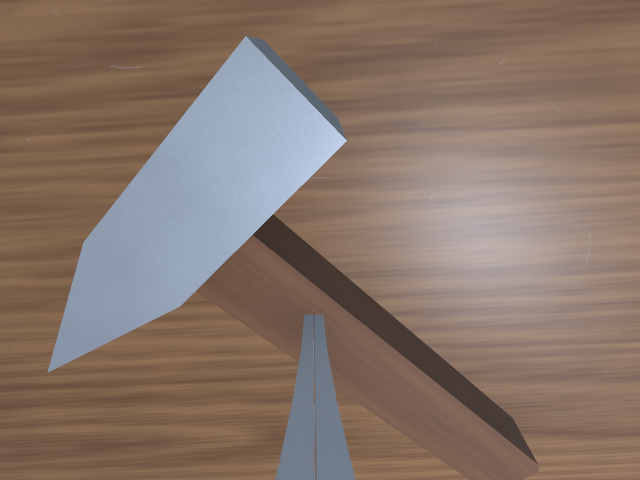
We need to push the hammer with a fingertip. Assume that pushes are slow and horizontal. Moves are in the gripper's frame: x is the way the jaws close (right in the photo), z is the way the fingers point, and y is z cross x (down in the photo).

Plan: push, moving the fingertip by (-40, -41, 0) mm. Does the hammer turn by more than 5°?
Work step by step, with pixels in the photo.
The push goes from (313, 325) to (172, 214).
In the photo, it goes mostly left.
The center of mass is at (214, 226). Projected to the push's height, it's at (206, 241).
The push's line passes through the center of mass.
Pushing left, through the center of mass, slides it with almost no turn.
Answer: No.

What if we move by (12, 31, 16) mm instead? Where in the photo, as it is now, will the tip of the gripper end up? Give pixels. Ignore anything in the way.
(343, 357)

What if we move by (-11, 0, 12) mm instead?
(284, 303)

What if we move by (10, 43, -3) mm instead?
(340, 416)

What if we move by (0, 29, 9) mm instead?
(314, 365)

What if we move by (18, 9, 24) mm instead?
(357, 304)
